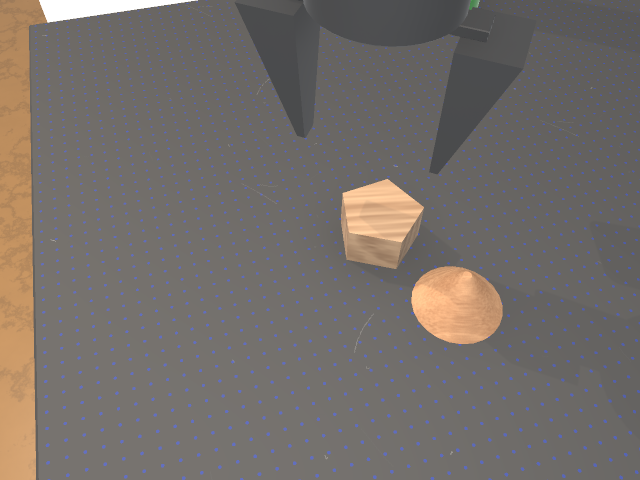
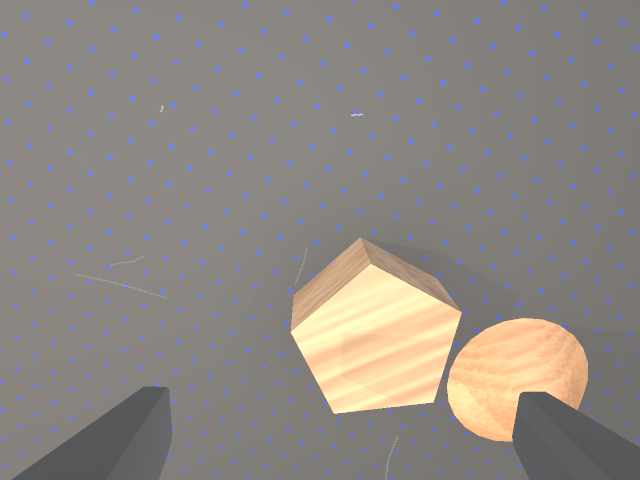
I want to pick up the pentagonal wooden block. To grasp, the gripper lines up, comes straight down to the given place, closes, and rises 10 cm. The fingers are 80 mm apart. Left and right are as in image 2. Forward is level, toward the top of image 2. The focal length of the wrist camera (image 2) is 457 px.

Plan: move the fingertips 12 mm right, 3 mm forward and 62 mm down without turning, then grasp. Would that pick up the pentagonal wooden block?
Yes.

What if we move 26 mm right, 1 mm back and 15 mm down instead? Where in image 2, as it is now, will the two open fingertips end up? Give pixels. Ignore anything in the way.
(286, 376) and (586, 380)
